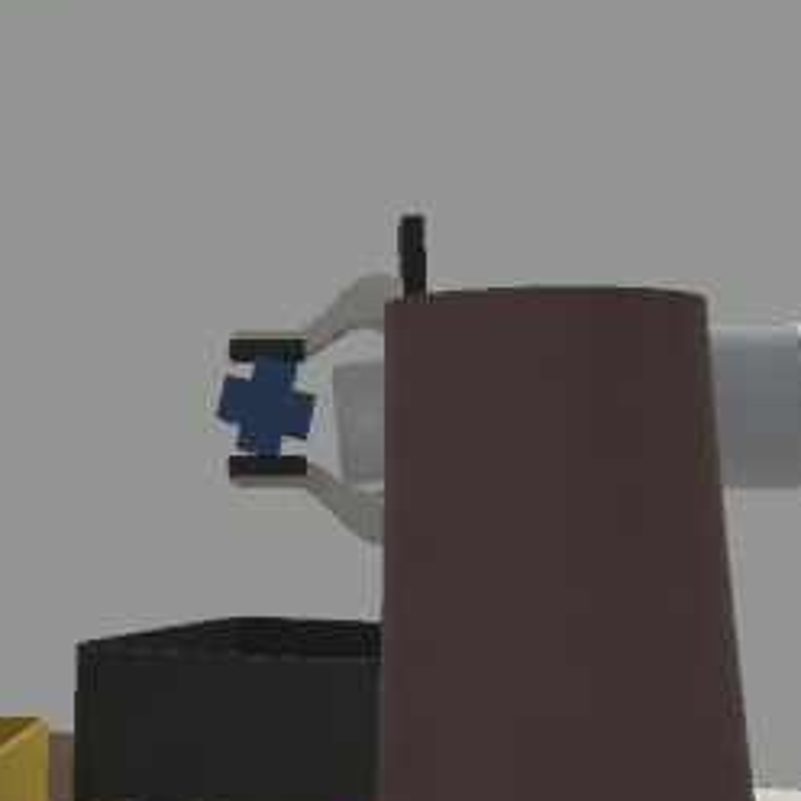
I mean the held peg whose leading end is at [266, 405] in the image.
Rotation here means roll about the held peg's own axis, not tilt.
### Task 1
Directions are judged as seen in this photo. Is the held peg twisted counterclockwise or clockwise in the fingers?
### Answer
clockwise

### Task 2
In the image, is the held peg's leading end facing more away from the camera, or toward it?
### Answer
toward

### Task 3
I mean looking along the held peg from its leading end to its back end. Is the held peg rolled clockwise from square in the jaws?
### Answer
yes
